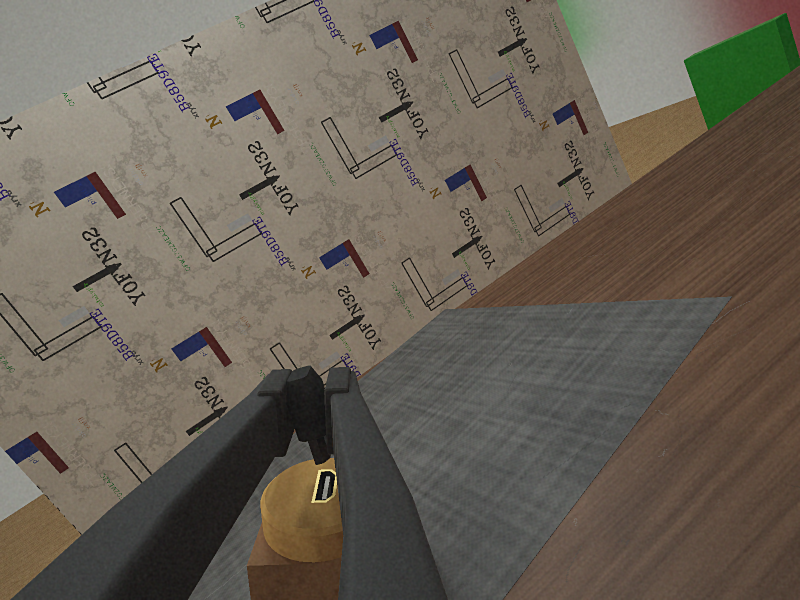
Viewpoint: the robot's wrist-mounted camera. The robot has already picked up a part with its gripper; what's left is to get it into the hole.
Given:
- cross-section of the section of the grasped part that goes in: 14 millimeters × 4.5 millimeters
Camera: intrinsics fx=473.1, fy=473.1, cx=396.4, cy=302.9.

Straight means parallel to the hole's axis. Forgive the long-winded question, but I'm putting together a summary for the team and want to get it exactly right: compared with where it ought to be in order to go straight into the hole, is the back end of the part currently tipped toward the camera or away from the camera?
Away
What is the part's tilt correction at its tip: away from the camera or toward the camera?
The tip needs 8° away from the camera.
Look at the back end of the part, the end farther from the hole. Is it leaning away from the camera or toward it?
Away
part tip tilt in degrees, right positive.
13
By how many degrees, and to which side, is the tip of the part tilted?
13° to the right
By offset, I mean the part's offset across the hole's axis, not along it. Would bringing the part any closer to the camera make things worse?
No
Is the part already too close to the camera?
No
